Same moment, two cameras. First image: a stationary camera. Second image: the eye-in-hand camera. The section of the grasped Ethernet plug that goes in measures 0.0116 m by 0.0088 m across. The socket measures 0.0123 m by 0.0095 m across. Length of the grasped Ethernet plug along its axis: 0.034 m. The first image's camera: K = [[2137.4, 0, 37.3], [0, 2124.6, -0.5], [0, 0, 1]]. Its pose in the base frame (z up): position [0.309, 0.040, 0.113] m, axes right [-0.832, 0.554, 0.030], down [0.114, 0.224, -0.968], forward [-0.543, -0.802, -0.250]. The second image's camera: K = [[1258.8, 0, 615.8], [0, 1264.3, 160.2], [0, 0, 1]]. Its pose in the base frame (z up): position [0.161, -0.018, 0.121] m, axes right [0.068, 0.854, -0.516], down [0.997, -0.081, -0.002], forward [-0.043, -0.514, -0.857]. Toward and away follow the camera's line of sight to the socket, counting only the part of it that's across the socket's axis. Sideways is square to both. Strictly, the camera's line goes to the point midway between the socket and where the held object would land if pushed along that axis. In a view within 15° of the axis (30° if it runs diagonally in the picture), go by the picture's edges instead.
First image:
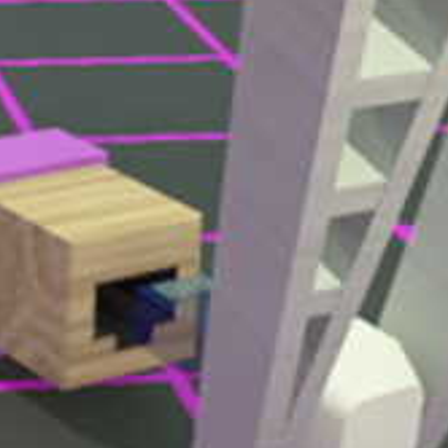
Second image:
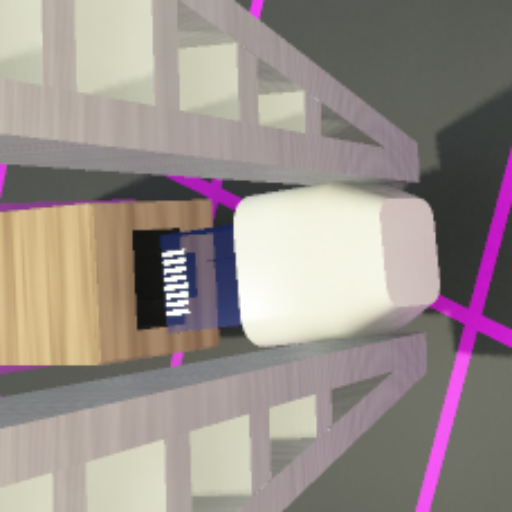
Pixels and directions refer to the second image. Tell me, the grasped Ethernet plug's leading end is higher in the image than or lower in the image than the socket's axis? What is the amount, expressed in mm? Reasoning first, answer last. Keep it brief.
Tip at (183, 283), socket at (159, 278)
Gap along the axis ≈ 7.7 mm
Pushed straight in, it lands at (141, 285)
Its miss has a component of 6.1 px down in the image
Scale that way ≈ 8.03 px/mm
Offset = 6.1 / 8.03 = 0.8 mm
Answer: 0.8 mm lower

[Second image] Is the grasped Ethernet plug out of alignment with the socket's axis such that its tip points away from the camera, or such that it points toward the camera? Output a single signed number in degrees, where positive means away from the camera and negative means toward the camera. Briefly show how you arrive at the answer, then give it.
If it were straight, the grasped Ethernet plug would be seen about 40° from end-on
It's seen about 45° from end-on
Its rear end leans 45 - 40 = 5° away from the camera, so its tip points toward the camera
Answer: -5

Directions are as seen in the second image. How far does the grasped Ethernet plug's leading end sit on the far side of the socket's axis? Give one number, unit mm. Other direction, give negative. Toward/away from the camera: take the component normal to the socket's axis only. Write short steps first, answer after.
The second image: tip at (183, 283), socket at (159, 278)
The first image: tip at (170, 304), socket at (135, 302)
Let g be the gap along the axis, d the offset away from the second image's camera, and s the offset downward in the second image
s ≈ 0.8 mm
In the second image it looks 2.7 mm out along the axis: 0.63 g + 0.78 d = 2.7
In the first image it looks -1.8 mm across the axis (down is positive): 0.85 d + 0.53 s = -1.8
Solving: g = 7.5 mm, d = -2.6 mm
Answer: -2.6

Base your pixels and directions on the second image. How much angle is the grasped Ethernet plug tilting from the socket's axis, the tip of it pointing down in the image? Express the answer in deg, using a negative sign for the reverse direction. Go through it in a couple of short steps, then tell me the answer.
Tip at (183, 283)
30 mm back along its center line: (382, 255)
If it were straight, that would be at (369, 274)
The difference has a component of 18.6 px up in the image
At about 9.15 px/mm, that's 18.6 / 9.15 = 2.0 mm
Its rear end leans asin(2.0 / 30) = 4° that way, so its tip points down in the image
Answer: +4
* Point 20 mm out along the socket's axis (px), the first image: (241, 362)
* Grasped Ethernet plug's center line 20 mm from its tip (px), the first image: (289, 378)
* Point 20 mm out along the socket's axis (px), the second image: (271, 272)
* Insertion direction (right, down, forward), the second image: [-0.85, 0.08, 0.51]
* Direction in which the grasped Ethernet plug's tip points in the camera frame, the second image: [-0.89, 0.14, 0.44]
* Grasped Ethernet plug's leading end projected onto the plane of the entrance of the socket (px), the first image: (132, 282)

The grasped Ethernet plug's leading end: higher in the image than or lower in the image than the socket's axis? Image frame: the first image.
Higher
